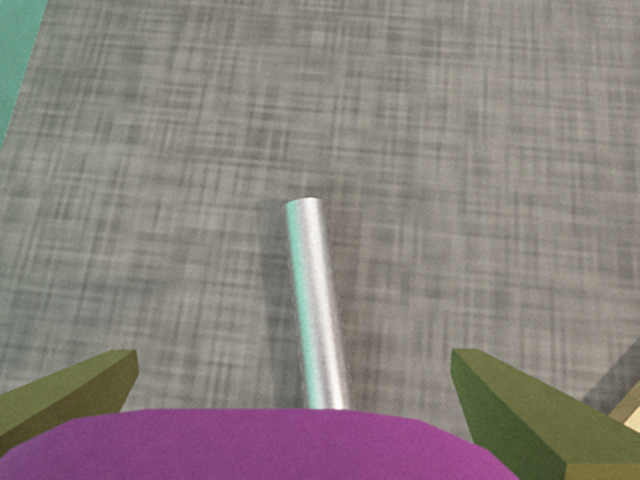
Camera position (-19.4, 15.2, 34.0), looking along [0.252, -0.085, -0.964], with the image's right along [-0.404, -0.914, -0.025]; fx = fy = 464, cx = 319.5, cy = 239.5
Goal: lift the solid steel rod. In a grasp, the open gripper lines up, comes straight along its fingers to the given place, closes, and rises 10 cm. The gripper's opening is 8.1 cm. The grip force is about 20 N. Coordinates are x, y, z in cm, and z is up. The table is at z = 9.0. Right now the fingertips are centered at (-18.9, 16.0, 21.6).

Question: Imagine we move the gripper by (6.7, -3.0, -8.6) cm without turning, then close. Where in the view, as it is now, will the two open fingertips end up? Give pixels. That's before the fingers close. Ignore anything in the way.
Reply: (227, 205) and (396, 203)

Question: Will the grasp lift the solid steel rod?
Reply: No.

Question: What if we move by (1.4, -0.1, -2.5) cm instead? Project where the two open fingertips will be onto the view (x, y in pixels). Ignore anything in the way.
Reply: (158, 319) and (412, 318)

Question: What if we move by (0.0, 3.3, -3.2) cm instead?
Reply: (78, 406) and (332, 405)

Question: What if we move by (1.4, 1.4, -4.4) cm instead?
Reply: (137, 343) and (365, 342)

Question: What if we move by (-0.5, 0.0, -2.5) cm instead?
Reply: (175, 377) and (438, 376)
